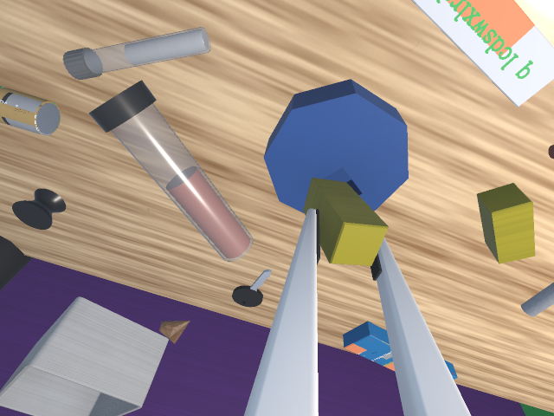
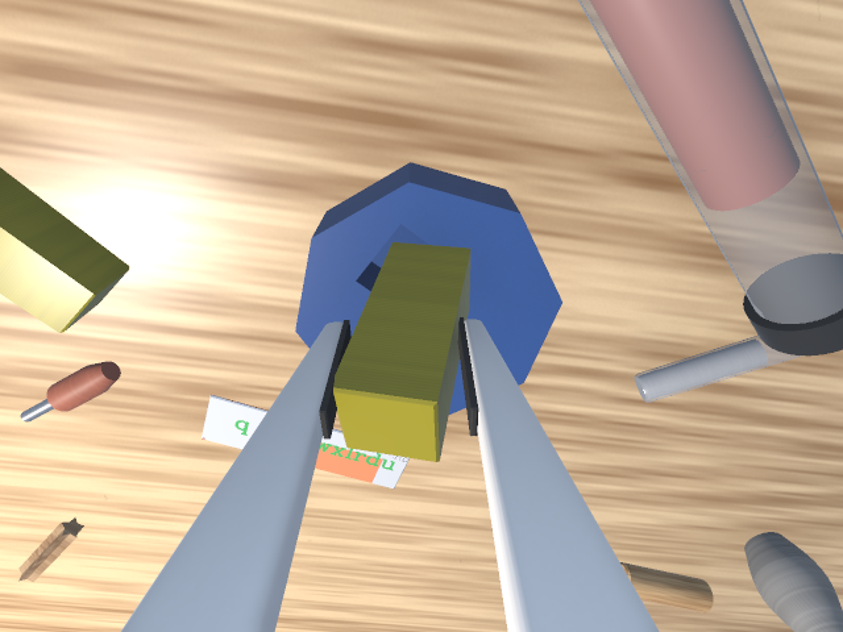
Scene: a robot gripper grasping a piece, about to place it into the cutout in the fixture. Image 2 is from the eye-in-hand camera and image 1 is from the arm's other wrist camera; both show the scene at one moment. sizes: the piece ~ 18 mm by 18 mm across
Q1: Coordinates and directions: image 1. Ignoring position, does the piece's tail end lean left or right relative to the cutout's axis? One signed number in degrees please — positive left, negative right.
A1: -16
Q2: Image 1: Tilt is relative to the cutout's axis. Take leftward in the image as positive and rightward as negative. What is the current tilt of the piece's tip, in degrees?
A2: 16°
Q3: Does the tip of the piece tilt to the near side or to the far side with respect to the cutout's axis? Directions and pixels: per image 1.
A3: far side
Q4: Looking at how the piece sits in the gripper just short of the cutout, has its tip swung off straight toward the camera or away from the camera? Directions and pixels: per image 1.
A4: Its tip has swung 8° away from the camera.
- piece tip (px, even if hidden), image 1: (323, 196)
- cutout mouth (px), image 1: (336, 189)
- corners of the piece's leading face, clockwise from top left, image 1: (312, 178), (344, 182), (334, 212), (304, 209)
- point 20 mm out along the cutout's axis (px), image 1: (338, 214)
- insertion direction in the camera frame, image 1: [0.10, -0.62, 0.78]
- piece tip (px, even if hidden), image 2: (432, 275)
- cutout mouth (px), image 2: (408, 275)
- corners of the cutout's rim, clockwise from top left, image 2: (400, 223), (461, 269), (415, 321), (355, 281)
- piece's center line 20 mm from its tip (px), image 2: (415, 333)
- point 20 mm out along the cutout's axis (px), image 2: (406, 314)
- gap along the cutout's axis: 4.8 mm
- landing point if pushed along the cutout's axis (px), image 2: (432, 267)
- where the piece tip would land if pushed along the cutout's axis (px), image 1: (323, 190)
